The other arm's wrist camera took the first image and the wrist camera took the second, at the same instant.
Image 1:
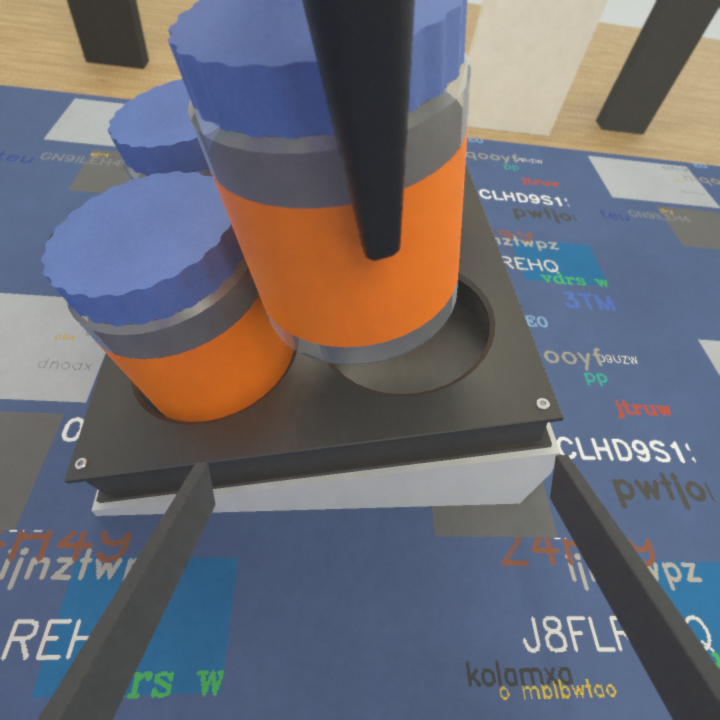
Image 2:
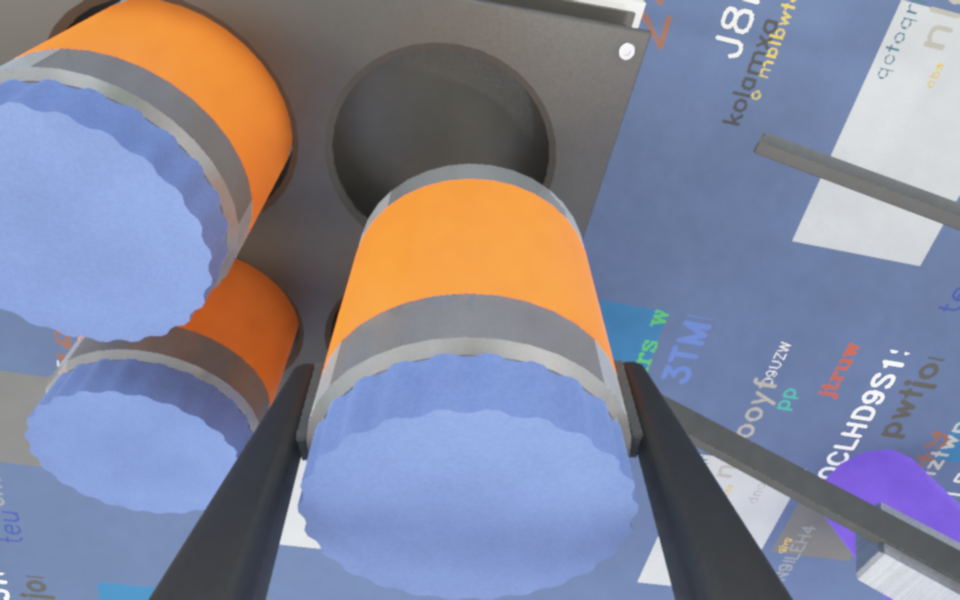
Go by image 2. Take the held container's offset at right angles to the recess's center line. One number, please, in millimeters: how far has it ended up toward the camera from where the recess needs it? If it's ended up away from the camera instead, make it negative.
-15.6 mm
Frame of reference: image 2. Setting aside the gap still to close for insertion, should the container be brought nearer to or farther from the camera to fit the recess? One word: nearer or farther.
nearer
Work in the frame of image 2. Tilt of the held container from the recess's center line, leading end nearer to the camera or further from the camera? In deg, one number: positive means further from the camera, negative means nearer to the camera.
1
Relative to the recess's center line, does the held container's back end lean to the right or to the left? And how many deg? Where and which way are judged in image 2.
left, 1°
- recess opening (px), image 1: [404, 322]
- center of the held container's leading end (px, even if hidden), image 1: [361, 293]
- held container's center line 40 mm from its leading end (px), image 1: [344, 186]
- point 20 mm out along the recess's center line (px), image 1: [401, 286]
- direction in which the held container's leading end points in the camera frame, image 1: [0.11, 0.60, 0.79]
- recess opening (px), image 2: [441, 162]
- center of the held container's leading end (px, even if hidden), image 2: [471, 263]
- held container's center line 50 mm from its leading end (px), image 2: [470, 393]
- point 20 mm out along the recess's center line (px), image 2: [438, 195]
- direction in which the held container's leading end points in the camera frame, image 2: [0.00, -0.62, 0.78]
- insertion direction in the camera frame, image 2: [-0.01, -0.64, 0.77]
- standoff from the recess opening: 30.5 mm
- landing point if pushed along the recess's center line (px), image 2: [471, 208]
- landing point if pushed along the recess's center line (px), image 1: [371, 349]
